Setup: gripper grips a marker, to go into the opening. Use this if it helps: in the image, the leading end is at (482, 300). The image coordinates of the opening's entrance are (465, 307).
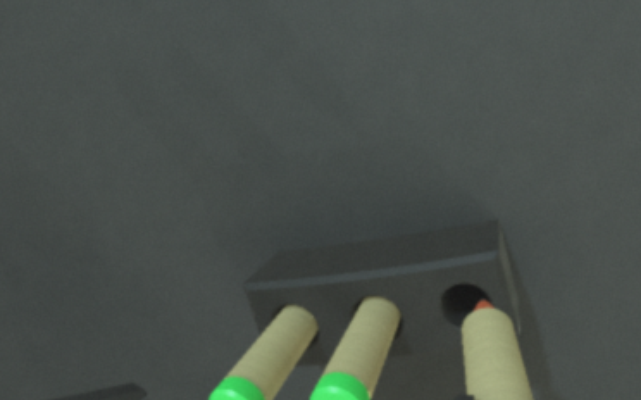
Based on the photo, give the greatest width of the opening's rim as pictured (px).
51 px
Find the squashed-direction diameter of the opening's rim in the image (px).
44 px
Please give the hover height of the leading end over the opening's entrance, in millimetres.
10 mm
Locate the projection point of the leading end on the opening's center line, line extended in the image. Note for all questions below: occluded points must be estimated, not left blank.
(463, 320)
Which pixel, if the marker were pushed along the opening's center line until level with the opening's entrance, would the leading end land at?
(483, 287)
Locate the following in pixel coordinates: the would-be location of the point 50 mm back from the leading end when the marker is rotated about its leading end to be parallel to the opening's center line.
(477, 393)
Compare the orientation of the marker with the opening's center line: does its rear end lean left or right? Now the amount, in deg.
right, 5°
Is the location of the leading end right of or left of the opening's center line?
right
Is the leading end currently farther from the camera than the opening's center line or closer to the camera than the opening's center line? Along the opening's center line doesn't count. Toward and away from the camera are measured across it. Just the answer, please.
closer
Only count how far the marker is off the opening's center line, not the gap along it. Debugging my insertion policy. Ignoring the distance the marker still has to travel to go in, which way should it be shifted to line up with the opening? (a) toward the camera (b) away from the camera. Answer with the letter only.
b
